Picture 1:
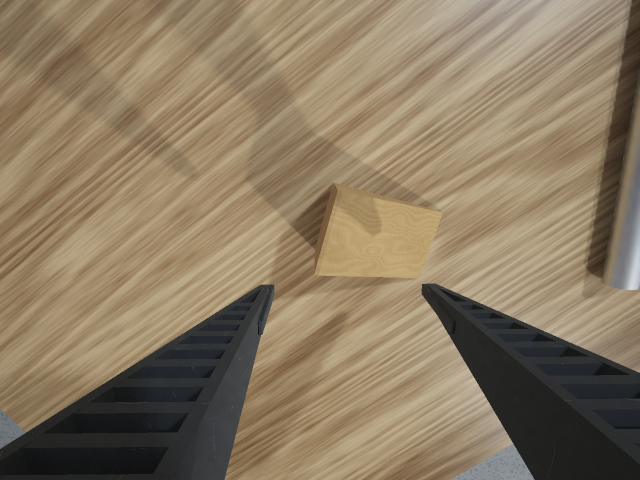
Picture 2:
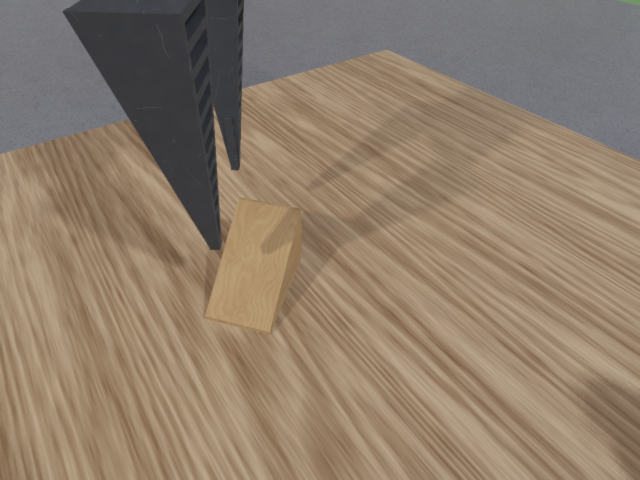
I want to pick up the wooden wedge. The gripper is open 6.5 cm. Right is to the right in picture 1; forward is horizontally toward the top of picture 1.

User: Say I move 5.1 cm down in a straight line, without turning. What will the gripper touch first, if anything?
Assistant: The wooden wedge
